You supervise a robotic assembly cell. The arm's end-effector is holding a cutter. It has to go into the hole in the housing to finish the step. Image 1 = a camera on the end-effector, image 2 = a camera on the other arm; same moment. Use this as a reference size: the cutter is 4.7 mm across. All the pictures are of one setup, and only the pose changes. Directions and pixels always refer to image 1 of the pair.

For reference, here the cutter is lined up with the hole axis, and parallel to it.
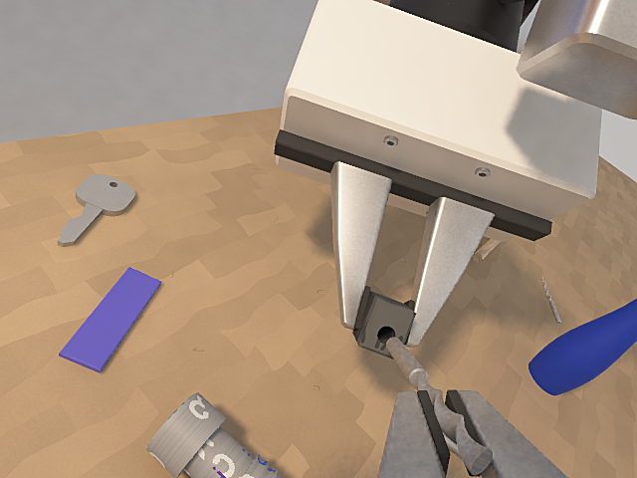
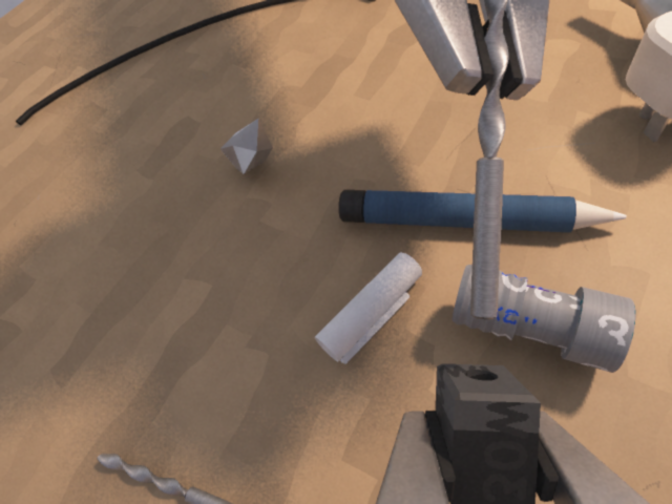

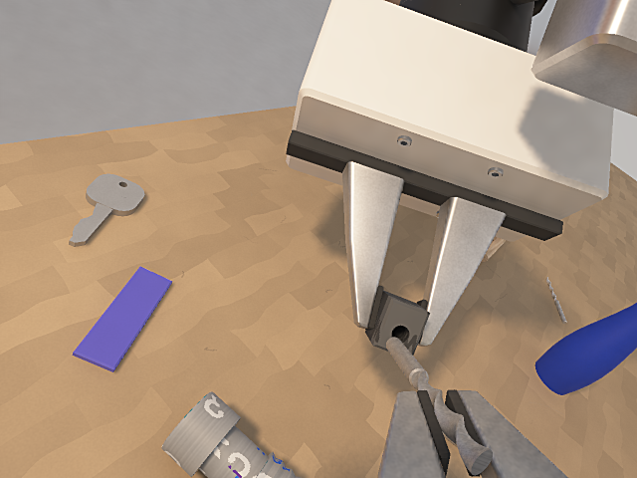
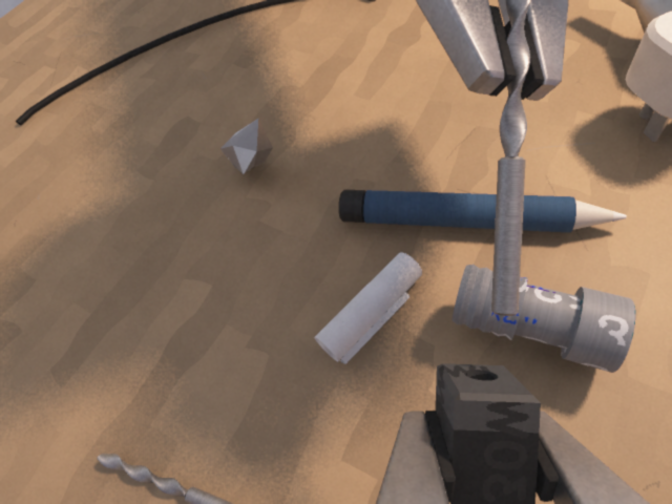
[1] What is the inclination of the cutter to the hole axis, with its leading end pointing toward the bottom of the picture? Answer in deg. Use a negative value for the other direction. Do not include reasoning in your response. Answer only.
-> 0.0
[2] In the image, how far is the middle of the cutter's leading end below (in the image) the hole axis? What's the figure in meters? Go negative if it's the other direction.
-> 0.0001
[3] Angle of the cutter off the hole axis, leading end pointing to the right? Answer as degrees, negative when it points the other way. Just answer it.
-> 0.0
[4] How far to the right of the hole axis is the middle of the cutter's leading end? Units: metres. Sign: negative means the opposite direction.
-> -0.0047
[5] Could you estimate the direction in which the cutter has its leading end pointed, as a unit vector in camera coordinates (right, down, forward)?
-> [-0.04, -0.04, 1.00]

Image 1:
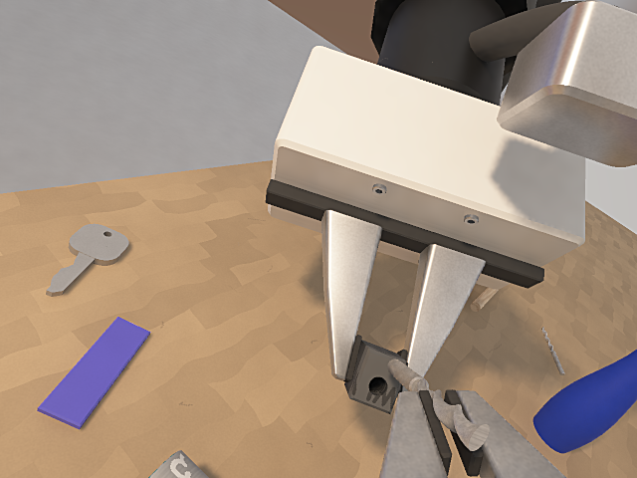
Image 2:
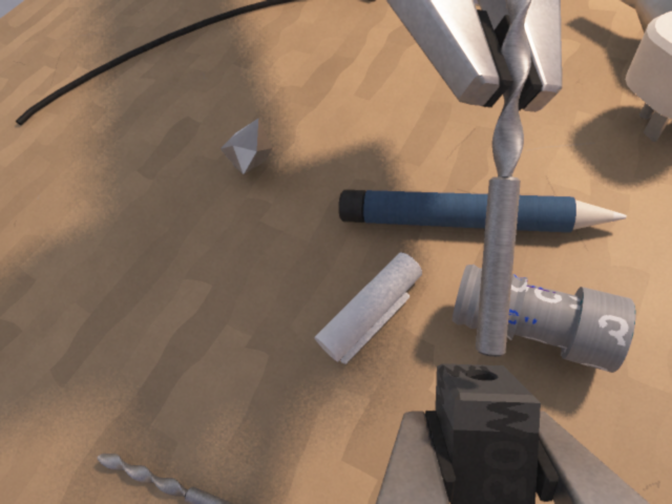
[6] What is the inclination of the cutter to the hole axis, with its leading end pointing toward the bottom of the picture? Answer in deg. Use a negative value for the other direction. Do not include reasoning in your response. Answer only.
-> 2.6
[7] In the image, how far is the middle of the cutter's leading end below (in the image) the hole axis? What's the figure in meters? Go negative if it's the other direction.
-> -0.0073
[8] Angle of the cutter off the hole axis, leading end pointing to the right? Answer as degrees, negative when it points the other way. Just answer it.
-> 0.7
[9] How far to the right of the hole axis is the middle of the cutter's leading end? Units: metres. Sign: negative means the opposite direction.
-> 0.0039
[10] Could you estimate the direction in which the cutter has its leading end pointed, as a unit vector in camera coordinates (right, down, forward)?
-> [-0.02, 0.13, 0.99]
